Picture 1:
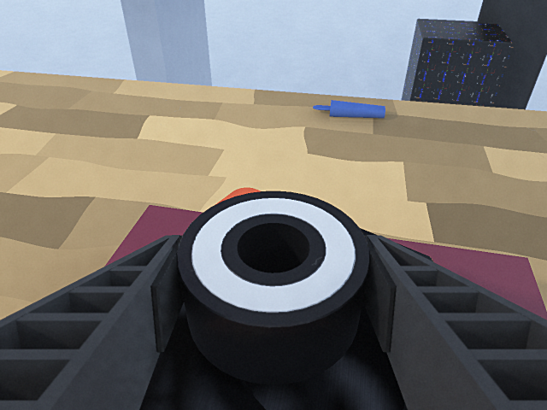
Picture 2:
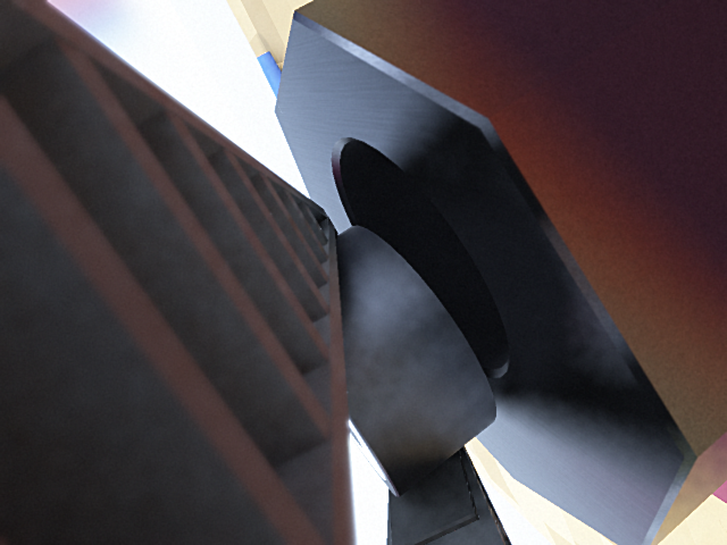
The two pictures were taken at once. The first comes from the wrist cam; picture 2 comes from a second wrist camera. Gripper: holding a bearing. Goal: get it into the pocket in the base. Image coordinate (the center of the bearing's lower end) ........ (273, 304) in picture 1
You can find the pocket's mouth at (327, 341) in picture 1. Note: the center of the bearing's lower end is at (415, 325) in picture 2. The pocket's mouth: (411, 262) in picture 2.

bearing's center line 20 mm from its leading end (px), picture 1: (273, 252)
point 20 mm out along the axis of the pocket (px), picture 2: (317, 327)
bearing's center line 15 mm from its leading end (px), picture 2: (353, 369)
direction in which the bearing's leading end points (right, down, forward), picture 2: [0.81, -0.55, 0.21]
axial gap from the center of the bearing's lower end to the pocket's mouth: 3 mm
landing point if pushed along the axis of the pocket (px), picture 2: (425, 317)
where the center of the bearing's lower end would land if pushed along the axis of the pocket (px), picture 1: (273, 310)
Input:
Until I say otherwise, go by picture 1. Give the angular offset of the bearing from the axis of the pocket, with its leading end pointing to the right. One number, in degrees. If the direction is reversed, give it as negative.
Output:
0
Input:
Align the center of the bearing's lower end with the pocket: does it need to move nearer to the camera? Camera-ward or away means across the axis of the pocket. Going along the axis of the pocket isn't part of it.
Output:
yes
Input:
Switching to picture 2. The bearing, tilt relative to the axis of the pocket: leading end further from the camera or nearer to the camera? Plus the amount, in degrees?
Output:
0°
